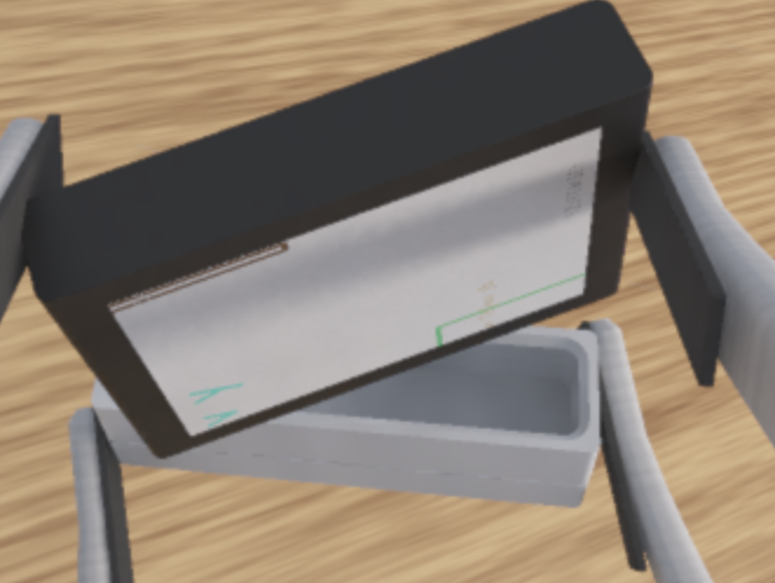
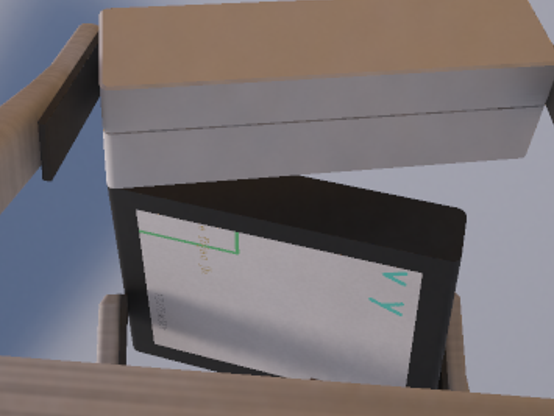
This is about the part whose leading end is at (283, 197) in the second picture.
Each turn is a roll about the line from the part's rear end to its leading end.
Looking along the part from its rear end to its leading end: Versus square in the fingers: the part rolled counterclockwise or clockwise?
counterclockwise

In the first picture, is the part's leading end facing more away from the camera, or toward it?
away

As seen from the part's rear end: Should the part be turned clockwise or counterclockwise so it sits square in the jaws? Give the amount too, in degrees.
clockwise, 21°

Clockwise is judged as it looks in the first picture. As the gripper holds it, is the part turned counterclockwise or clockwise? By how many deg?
counterclockwise, 21°

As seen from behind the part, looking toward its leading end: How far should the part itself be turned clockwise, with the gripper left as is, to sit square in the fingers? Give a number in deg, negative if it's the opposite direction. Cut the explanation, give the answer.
+21
